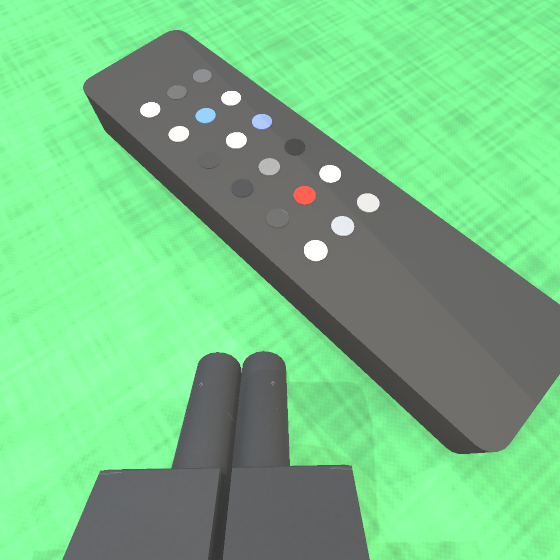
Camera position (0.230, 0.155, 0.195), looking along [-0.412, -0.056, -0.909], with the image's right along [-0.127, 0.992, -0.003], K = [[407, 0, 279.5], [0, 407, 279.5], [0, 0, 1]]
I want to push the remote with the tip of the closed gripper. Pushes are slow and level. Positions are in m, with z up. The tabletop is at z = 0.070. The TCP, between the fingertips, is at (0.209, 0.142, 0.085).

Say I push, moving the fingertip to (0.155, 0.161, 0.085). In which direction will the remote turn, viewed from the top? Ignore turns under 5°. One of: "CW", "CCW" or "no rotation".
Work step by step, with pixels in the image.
The push goes from (242, 375) to (329, 212).
In the image, it goes mostly up.
The center of mass is at (294, 205). Projected to the push's height, it's at (295, 195).
The push's line passes right of the center of mass.
Pushing up, right of the center of mass, turns it counterclockwise.
Answer: CCW

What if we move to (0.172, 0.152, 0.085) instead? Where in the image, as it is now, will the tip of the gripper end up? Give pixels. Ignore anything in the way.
(295, 257)

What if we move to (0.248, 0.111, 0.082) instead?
(90, 521)

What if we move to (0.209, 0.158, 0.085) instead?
(302, 382)
